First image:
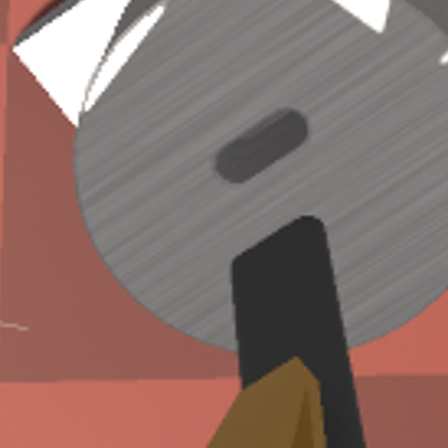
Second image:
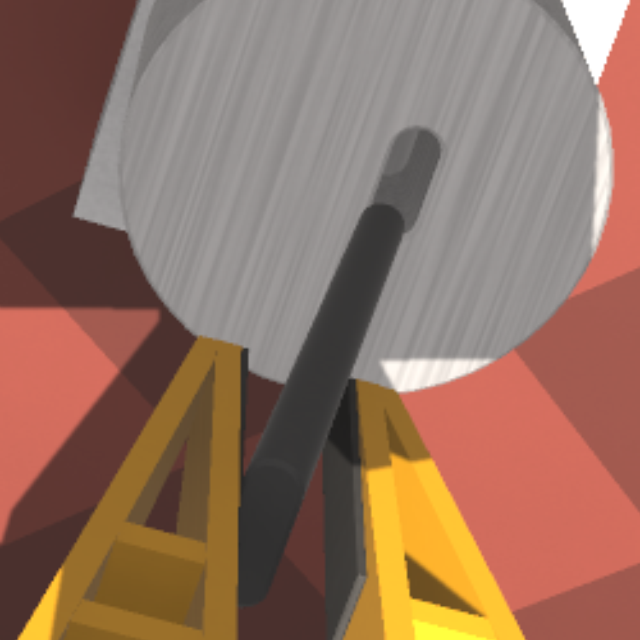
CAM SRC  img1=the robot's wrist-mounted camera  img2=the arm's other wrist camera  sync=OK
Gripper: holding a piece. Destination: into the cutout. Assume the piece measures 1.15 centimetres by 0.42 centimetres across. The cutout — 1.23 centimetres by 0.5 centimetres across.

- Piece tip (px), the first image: (277, 247)
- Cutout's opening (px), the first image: (261, 148)
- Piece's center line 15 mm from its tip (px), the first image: (290, 340)
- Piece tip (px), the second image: (369, 259)
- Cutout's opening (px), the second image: (405, 185)
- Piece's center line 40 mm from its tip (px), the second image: (274, 491)
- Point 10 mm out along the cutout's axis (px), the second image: (411, 231)
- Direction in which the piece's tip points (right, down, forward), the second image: [0.18, -0.19, 0.97]
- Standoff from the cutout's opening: 18.3 mm
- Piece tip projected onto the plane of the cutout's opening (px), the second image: (362, 171)
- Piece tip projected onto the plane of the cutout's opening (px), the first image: (283, 179)

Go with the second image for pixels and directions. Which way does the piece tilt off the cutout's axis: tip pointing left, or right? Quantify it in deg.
Right, 11.2°

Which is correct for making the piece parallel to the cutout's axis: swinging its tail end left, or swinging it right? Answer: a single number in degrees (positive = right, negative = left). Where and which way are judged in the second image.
11.2

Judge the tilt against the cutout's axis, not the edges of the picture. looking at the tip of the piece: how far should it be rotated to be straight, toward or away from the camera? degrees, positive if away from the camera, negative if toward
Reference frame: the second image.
-5.9°

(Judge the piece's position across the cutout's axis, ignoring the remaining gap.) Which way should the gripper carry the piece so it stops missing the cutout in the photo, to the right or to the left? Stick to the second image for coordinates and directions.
It should carry it to the right.

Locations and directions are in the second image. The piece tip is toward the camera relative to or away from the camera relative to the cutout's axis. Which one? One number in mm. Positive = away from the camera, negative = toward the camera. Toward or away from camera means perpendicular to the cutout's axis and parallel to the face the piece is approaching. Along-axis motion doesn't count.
-2.0

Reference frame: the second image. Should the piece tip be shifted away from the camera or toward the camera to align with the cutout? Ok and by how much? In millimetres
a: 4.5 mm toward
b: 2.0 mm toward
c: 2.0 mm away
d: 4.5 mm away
c

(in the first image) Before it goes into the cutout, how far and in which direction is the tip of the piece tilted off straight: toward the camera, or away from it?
10.1° toward the camera

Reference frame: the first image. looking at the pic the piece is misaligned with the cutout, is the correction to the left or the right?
to the left
